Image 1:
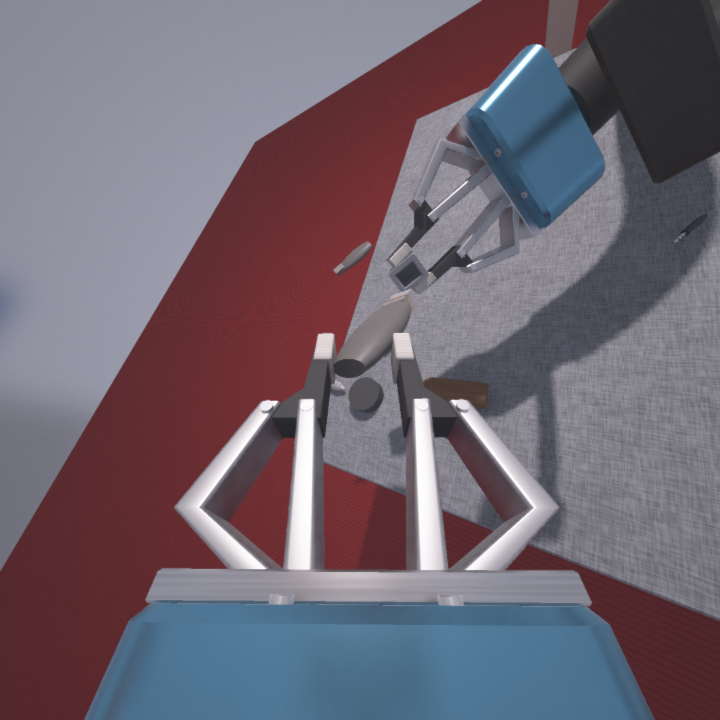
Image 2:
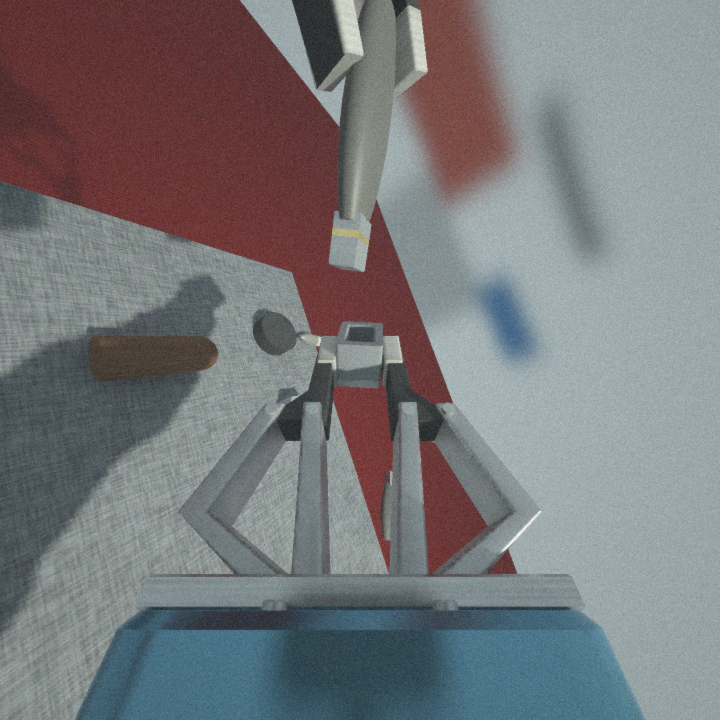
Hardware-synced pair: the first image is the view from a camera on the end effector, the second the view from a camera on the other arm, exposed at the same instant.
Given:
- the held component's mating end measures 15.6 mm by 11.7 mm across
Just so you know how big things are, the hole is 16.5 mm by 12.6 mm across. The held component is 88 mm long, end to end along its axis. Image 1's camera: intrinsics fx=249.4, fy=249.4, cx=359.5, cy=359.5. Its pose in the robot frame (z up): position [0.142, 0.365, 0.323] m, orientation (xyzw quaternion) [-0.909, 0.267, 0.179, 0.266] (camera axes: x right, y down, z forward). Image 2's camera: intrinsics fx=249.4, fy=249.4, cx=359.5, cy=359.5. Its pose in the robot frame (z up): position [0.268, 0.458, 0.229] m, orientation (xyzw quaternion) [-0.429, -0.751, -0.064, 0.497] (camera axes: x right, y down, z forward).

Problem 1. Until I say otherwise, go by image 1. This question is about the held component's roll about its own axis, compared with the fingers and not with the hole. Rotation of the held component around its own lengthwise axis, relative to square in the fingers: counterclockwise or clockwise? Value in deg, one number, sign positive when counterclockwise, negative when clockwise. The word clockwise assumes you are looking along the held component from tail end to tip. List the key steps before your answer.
Across its tip, its midline runs from [402, 292] to [408, 305]
Square in the fingers, that would run from [405, 291] to [404, 306]
So it's rolled about 28° counterclockwise
Answer: 28
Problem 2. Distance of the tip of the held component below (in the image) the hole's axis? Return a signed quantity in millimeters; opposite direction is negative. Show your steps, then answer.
Tip at [405, 299], hole at [408, 275]
Gap along the axis ≈ 27.4 mm
Pushed straight in, it lands at [404, 289]
Its miss has a component of 14.9 px down in the image
Scale that way ≈ 1.27 px/mm
Offset = 14.9 / 1.27 = 11.7 mm
Answer: 11.7
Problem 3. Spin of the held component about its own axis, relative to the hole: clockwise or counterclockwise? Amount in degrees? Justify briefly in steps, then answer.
Across its tip, its midline runs from [402, 292] to [408, 305]
Matched to the hole, that would run from [400, 292] to [409, 305]
So it's rolled about 15° clockwise
Answer: 15° clockwise
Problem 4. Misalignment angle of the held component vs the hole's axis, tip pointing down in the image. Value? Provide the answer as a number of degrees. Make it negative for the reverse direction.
-7
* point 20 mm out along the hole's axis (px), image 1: [409, 280]
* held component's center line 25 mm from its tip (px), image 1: [393, 313]
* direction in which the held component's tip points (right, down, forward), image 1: [0.43, -0.55, 0.72]
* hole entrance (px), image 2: [360, 332]
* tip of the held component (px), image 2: [347, 268]
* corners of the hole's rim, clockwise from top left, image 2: [349, 324], [374, 326], [373, 341], [345, 340]
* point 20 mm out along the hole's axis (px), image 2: [361, 291]
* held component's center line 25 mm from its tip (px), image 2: [355, 207]
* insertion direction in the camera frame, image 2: [-0.02, 0.85, 0.53]
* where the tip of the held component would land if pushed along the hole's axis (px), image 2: [347, 324]
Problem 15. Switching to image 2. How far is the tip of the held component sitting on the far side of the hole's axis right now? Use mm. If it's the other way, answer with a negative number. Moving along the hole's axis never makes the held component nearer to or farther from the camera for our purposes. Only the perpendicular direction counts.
10.0
